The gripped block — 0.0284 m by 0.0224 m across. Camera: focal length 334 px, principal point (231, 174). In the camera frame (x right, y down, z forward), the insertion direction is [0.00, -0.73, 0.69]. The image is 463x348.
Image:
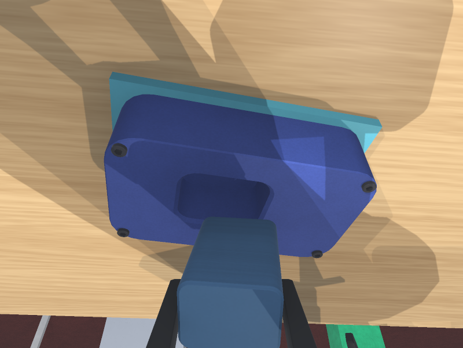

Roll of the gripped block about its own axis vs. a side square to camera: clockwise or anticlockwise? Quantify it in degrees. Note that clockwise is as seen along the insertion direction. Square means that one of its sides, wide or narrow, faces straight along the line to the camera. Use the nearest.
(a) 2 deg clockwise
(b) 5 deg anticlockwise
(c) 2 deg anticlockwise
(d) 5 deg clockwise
b
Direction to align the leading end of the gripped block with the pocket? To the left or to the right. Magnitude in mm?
6.3 mm left
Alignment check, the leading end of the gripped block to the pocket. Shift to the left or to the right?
Left
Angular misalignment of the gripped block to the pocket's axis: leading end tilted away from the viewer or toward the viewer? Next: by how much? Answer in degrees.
30 deg away
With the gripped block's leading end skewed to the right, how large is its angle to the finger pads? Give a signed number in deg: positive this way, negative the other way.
5
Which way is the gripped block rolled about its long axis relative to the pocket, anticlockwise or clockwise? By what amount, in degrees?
12 deg anticlockwise
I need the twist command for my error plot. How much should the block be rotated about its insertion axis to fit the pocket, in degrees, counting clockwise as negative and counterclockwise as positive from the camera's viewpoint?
-12°
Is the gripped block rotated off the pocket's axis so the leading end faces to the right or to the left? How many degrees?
5 deg right
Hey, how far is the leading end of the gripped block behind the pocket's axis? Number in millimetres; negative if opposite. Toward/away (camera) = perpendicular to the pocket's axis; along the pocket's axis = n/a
12.2
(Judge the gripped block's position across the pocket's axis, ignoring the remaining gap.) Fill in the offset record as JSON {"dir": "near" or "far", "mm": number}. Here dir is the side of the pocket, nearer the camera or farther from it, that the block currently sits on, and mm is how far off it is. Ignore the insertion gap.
{"dir": "far", "mm": 12.2}
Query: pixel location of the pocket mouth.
(222, 203)
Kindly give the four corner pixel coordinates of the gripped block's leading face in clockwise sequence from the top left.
(204, 217), (274, 221), (271, 269), (204, 264)
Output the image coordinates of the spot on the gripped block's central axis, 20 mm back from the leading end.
(234, 273)
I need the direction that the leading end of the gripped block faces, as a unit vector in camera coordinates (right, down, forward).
[0.08, -0.29, 0.95]
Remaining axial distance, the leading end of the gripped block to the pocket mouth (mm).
9.9 mm
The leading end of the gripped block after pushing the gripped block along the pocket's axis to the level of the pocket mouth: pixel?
(238, 222)
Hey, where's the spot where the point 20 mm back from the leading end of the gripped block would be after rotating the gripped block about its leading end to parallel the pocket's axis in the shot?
(239, 293)
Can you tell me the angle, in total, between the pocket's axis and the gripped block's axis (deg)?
30
